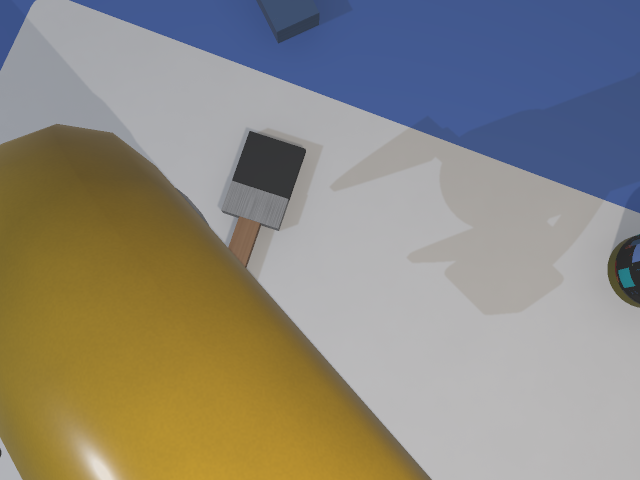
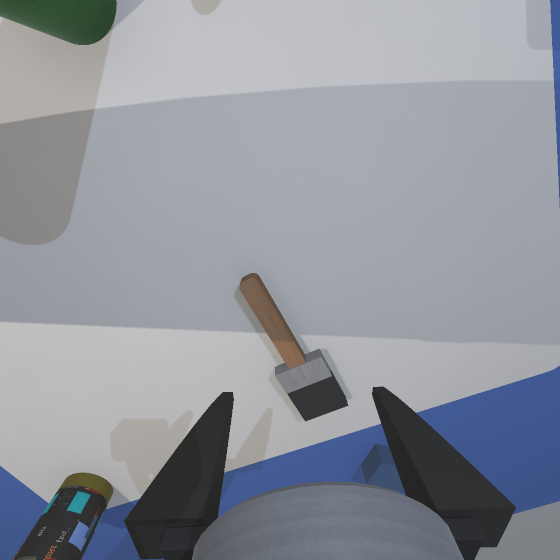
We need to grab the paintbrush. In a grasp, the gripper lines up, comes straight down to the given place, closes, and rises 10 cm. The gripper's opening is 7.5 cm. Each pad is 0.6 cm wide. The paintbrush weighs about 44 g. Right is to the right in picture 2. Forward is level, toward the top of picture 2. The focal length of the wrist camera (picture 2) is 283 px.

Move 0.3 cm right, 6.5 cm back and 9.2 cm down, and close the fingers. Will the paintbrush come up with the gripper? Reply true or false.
false
